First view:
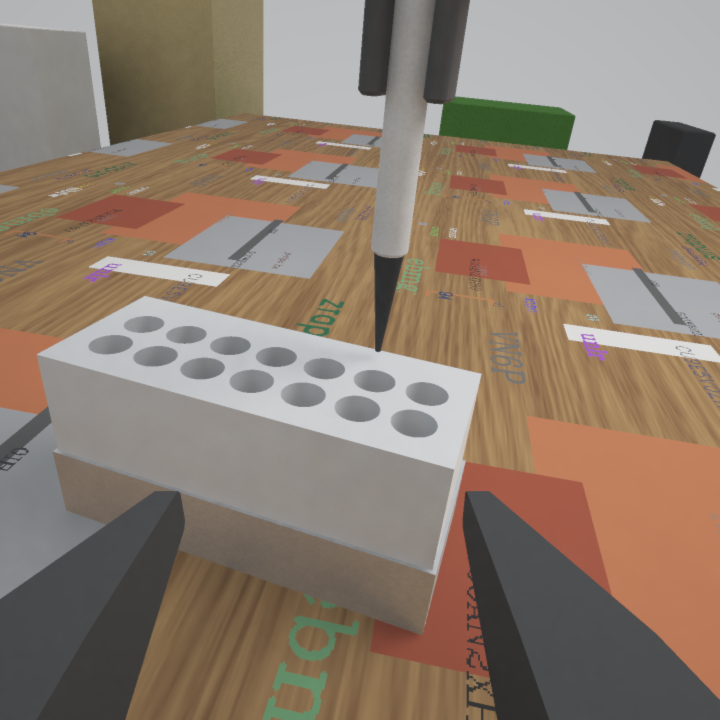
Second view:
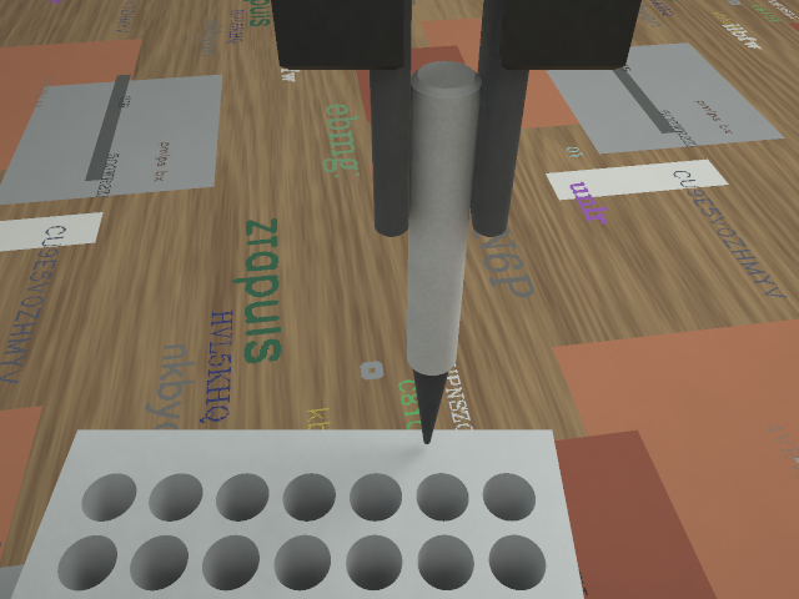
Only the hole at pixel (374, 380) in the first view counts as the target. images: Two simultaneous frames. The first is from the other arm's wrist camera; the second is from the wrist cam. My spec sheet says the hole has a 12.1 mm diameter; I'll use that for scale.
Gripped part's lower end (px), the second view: x=427, y=441
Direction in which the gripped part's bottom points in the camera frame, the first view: [-0.08, 0.87, 0.49]
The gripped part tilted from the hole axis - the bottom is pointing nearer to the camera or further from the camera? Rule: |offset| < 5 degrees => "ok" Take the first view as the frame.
ok
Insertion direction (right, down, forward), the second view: [0.00, 0.71, 0.71]
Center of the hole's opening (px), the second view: x=442, y=496
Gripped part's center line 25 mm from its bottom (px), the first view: x=386, y=272
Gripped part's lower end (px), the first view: x=377, y=350
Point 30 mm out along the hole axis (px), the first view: x=385, y=281
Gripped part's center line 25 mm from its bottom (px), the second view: x=430, y=376
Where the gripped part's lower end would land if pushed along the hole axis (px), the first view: x=377, y=357
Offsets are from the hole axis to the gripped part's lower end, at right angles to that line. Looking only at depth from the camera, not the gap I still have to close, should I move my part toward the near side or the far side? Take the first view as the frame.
Toward the near side.
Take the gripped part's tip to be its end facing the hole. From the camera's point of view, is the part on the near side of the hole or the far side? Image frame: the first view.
The far side.
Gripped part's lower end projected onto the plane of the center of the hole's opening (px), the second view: x=426, y=446
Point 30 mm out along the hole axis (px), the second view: x=449, y=420
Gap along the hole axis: 2 mm
